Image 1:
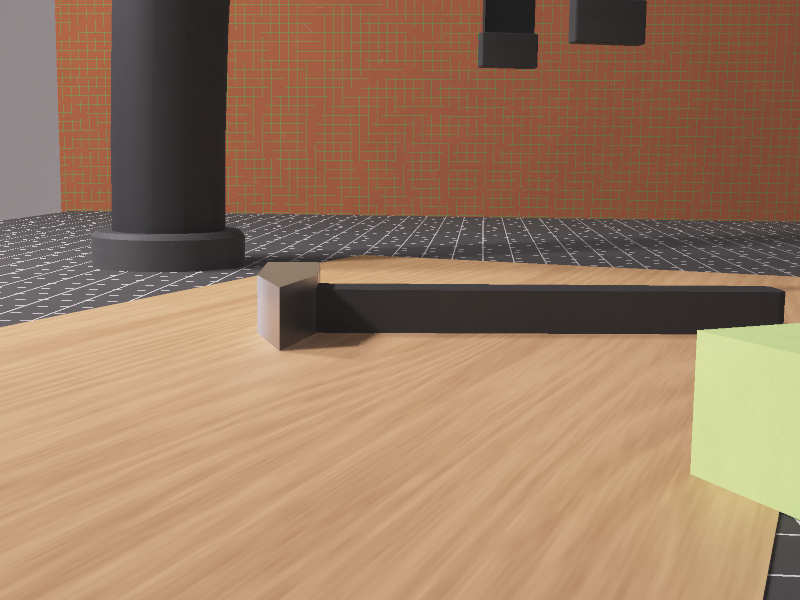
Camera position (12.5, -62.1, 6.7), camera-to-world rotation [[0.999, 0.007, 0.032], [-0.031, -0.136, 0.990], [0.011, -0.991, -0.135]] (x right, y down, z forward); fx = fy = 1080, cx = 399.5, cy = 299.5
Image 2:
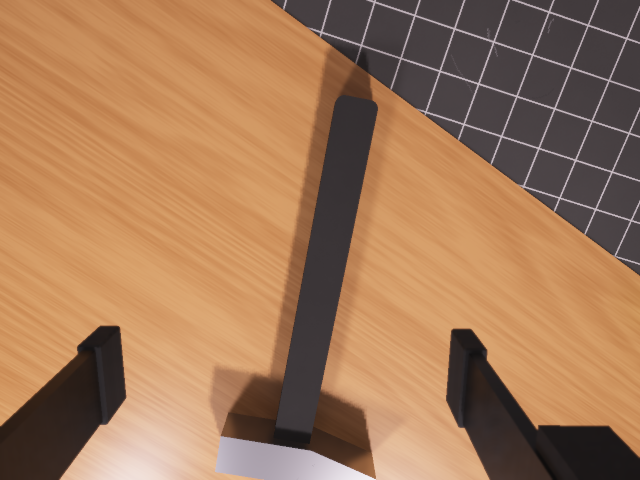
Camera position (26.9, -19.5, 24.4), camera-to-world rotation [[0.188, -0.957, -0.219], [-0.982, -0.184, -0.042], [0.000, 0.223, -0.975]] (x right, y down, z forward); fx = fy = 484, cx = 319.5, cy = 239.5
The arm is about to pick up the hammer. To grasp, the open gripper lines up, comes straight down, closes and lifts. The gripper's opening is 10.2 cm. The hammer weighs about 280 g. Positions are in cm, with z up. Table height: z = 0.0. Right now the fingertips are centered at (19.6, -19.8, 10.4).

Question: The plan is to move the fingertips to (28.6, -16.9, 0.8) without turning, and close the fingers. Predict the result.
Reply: It swings in the fingers, since they grip too far from its center of mass.
